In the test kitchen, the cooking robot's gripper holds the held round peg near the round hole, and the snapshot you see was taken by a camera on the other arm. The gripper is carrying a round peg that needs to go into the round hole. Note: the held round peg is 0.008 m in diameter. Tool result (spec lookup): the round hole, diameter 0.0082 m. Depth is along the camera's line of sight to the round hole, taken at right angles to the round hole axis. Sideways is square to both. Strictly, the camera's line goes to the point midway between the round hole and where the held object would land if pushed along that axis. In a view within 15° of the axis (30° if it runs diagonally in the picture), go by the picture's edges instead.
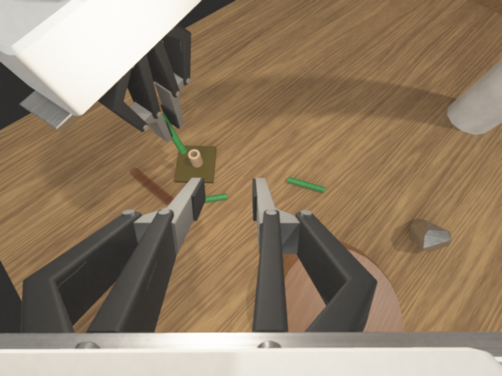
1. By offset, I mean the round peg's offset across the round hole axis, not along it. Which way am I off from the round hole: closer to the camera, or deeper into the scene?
Closer to the camera.

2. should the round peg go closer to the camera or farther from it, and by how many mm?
farther from the camera, 5.0 mm

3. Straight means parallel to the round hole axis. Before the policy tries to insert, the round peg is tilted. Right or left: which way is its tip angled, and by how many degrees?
Right, 6 degrees

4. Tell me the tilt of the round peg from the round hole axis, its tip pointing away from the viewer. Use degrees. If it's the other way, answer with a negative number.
-22

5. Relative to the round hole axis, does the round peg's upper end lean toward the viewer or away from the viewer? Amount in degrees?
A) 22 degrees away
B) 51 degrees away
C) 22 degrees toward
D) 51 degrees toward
A

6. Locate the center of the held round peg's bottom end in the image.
(183, 151)

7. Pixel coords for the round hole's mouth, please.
(193, 154)

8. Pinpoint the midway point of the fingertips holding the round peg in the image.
(169, 128)

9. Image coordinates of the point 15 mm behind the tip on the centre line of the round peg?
(177, 141)

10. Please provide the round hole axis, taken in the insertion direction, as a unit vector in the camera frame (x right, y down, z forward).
[-0.01, 0.39, 0.92]

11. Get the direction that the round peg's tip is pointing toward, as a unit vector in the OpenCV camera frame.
[0.25, 0.63, 0.74]

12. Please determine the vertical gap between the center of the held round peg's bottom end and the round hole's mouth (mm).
19.1

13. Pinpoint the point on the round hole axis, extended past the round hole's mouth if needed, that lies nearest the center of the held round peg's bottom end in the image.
(190, 145)

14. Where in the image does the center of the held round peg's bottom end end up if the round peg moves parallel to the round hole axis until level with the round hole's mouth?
(187, 160)
